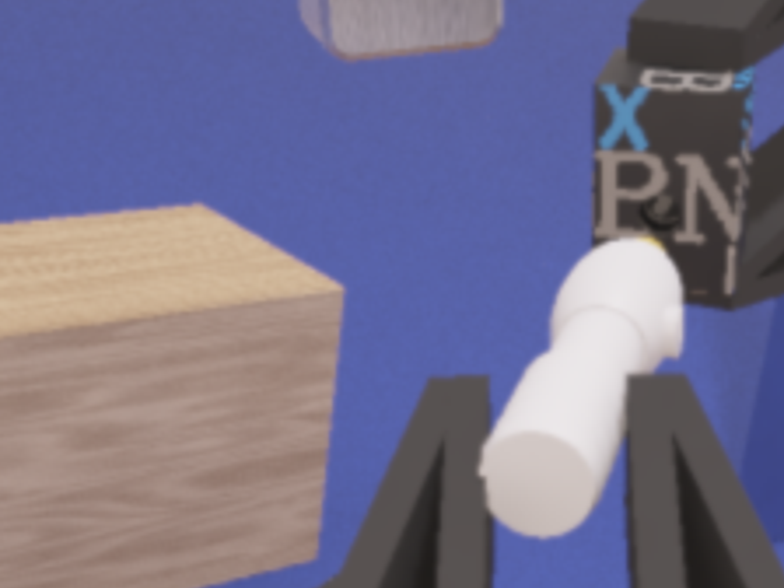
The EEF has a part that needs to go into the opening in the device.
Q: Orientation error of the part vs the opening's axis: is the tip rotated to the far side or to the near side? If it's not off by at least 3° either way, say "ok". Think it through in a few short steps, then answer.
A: If it were straight, the part would be seen about 20° from end-on
It's seen about 21° from end-on
Its tail end leans 21 - 20 = 1° to the far side, so its tip points to the near side
=> ok
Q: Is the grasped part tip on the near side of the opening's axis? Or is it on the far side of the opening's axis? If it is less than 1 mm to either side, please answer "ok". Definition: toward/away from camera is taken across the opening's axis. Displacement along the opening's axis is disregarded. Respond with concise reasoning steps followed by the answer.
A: Tip at (644, 257), opening at (659, 215)
Gap along the axis ≈ 23.2 mm
Pushed straight in, it lands at (672, 182)
Its miss has a component of 34.9 px to the near side
Scale that way ≈ 9.76 px/mm
Offset = 34.9 / 9.76 = 3.6 mm
=> near side
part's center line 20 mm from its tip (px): (605, 339)
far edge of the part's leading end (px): (636, 276)
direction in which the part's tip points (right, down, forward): [0.18, -0.45, 0.87]
